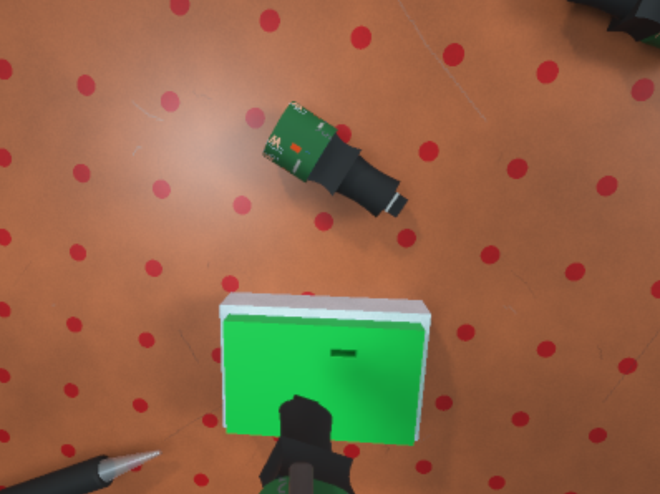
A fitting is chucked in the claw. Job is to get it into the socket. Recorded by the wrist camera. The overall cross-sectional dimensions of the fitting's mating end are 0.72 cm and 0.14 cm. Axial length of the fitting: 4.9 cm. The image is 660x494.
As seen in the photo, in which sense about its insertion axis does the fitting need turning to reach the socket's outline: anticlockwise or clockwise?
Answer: anticlockwise

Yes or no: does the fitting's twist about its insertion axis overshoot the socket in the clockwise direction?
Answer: Yes

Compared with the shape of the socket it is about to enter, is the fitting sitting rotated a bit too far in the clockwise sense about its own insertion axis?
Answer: Yes

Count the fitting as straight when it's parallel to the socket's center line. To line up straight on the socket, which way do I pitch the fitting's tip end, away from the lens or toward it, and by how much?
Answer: Away from the lens, 10°

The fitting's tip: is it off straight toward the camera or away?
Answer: Toward, by 10°.

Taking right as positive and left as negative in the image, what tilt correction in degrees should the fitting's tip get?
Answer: 4°

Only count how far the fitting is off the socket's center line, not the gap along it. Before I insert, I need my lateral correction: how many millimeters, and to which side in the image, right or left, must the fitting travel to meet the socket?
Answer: 10 mm, right
